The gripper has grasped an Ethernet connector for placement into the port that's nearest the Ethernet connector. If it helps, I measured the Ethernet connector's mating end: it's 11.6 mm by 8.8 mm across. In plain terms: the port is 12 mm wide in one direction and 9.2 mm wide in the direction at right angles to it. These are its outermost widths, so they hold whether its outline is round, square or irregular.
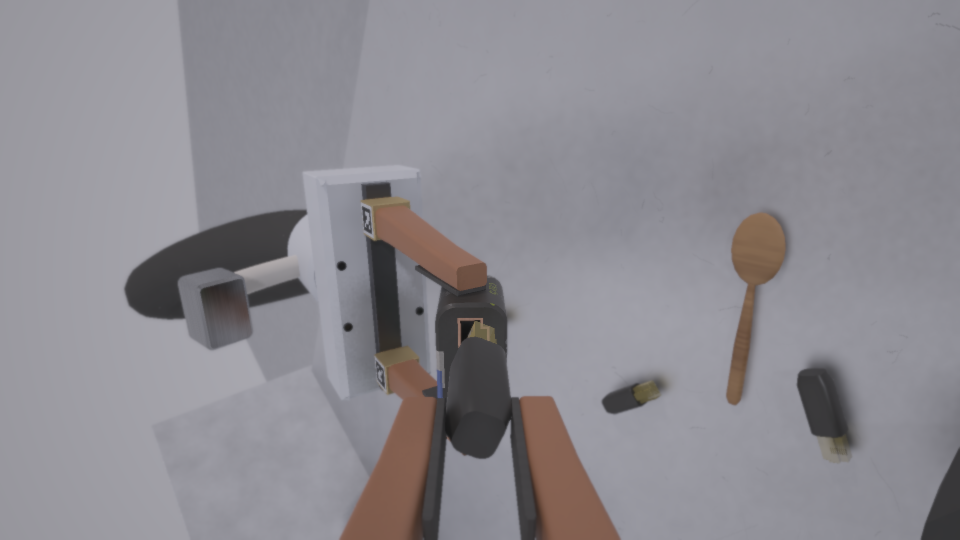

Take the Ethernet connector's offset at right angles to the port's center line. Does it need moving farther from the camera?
Yes.
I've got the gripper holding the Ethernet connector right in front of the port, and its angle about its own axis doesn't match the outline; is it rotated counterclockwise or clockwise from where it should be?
It's rotated 23.4° clockwise from where it should be.
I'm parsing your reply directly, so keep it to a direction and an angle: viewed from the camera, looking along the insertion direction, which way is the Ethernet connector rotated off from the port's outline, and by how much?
clockwise 23.4°
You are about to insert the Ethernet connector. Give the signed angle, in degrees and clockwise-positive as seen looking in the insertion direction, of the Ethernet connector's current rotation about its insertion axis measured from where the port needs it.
+23.4°
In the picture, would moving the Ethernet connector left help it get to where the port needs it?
Yes
